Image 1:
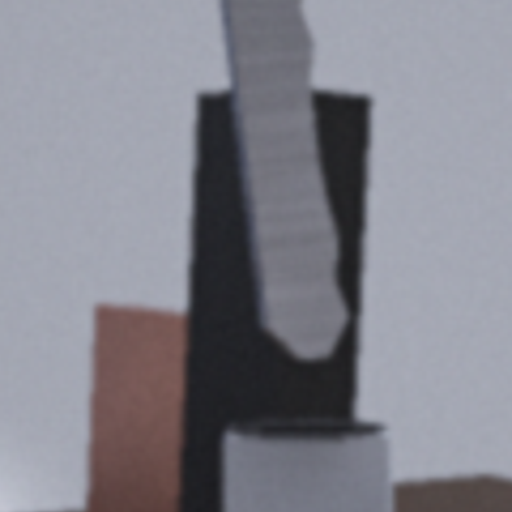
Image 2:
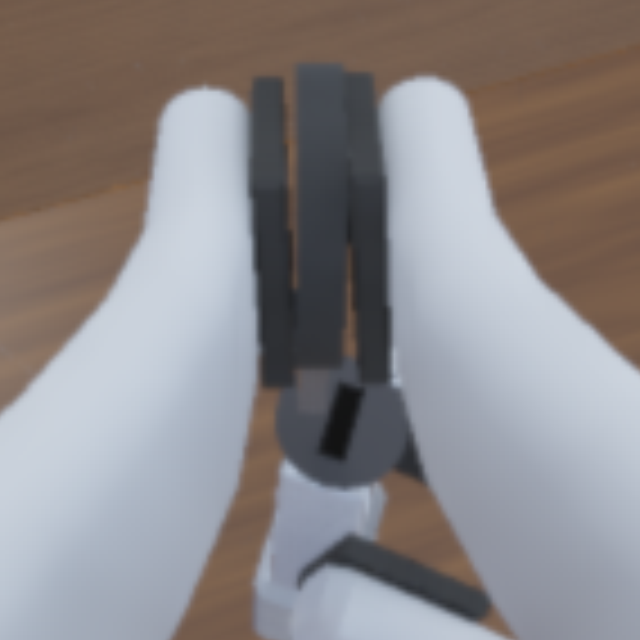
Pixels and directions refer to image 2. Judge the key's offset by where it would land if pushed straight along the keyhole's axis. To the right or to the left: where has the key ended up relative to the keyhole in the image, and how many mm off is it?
To the left, 3.5 mm
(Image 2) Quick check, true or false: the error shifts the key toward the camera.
False
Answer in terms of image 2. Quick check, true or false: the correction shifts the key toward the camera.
True
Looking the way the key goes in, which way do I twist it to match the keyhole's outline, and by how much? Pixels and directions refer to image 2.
Clockwise, 17°
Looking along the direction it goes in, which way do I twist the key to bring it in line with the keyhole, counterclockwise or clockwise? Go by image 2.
Twist it 17° clockwise.
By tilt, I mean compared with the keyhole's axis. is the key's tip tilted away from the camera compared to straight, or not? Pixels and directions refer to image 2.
yes
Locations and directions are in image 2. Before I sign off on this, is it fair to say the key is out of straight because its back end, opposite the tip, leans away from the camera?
No
